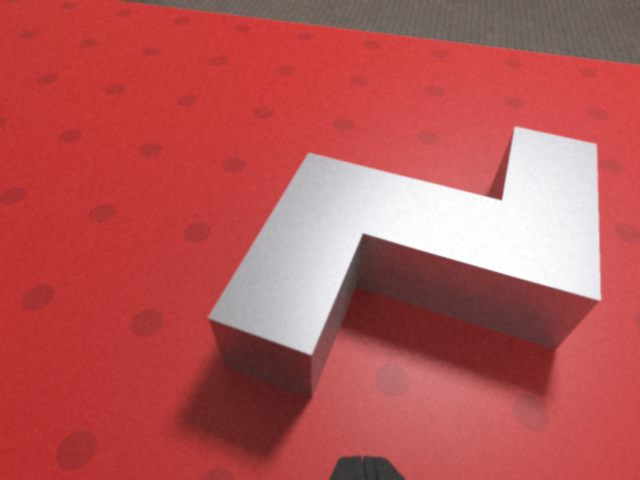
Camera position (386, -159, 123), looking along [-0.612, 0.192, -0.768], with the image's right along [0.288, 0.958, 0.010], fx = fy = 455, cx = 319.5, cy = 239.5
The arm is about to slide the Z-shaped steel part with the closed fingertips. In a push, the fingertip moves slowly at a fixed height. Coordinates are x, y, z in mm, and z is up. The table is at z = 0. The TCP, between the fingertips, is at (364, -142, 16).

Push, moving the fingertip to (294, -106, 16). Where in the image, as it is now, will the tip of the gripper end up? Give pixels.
(391, 207)

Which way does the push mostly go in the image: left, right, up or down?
up

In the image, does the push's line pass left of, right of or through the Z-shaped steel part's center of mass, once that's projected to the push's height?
Left of it

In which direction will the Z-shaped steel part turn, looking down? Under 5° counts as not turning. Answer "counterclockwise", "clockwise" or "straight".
clockwise
